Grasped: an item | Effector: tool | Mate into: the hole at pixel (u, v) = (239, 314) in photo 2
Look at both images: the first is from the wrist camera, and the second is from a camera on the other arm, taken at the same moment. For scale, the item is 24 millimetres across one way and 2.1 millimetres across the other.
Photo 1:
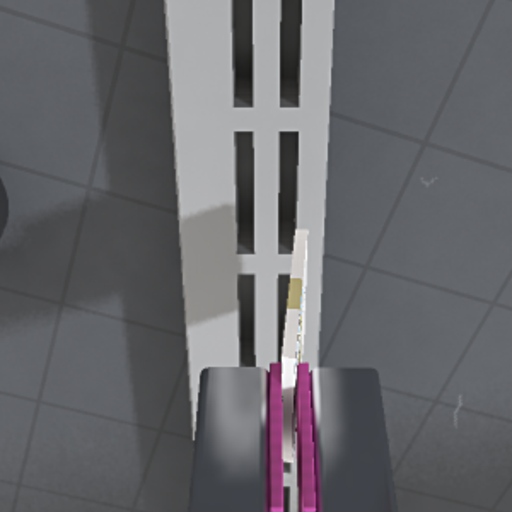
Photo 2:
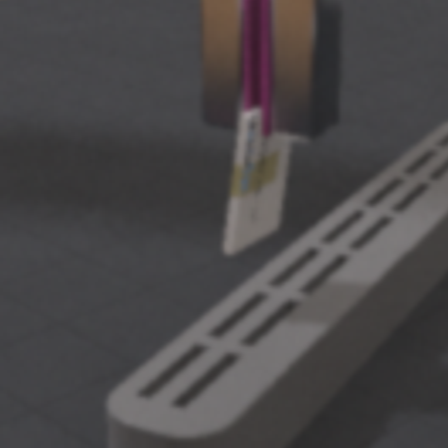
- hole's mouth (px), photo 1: [288, 195]
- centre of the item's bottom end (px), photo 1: [300, 282]
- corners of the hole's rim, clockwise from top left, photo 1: [279, 131], [299, 131], [296, 254], [277, 254]
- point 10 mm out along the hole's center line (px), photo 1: [288, 223]
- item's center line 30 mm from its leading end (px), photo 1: [288, 404]
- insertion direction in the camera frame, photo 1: [0.01, -0.64, 0.77]
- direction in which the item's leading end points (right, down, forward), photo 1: [0.09, -0.71, 0.70]
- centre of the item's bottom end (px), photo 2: [251, 240]
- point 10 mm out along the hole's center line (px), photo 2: [240, 274]
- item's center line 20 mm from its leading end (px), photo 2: [263, 157]
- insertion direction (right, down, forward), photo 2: [0.03, 0.82, 0.57]
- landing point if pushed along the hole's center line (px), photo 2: [250, 295]
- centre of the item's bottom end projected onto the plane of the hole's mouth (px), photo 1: [298, 241]

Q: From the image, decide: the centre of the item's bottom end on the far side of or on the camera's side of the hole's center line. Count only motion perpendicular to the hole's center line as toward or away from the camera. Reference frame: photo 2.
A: far side

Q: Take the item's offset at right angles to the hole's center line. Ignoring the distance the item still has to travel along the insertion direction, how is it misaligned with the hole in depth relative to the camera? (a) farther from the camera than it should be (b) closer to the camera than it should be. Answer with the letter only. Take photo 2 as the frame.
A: a

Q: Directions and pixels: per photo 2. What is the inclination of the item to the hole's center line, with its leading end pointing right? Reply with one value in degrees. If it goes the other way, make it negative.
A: -7

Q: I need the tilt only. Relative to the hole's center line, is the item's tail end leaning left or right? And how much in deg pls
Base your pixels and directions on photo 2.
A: right, 7 deg

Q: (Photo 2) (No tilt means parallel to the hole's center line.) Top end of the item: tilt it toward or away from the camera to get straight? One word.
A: toward

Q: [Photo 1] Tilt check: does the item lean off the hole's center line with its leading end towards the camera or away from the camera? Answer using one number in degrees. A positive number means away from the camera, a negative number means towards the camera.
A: -6

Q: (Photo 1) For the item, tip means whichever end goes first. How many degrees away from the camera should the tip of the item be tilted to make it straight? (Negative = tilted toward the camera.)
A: 6°

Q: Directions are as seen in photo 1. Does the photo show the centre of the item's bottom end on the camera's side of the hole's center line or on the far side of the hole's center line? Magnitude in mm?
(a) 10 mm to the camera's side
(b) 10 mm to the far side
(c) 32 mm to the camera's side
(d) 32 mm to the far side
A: b
